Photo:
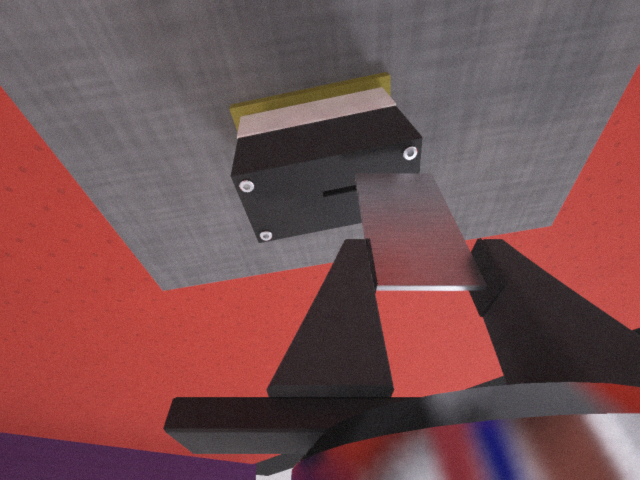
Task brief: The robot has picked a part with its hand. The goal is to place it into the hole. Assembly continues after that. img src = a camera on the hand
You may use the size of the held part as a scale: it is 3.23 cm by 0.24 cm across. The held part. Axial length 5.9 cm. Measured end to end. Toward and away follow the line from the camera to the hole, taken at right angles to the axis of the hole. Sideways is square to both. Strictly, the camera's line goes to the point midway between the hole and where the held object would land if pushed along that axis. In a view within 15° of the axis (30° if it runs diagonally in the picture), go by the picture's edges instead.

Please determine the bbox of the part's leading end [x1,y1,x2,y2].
[355, 173, 431, 178]
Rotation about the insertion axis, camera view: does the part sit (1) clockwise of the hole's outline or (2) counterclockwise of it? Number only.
1
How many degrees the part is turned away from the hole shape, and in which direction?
9° clockwise
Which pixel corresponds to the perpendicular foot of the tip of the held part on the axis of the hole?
[361, 197]
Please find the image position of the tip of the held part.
[393, 175]
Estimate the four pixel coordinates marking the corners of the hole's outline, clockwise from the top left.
[322, 191], [392, 177], [392, 183], [323, 196]
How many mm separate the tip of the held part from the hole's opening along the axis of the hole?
7.9 mm
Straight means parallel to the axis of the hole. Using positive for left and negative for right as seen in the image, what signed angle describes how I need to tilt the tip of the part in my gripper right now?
6°
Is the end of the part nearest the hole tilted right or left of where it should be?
right
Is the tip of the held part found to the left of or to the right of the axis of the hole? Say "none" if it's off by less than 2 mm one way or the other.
right
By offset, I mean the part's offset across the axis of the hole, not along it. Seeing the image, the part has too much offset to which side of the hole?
The right
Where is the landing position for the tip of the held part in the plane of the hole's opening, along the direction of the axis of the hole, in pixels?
[388, 166]
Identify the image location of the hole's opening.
[357, 187]
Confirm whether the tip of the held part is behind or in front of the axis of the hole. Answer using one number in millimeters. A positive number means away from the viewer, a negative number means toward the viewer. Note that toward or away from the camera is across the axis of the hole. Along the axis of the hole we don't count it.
-2.9
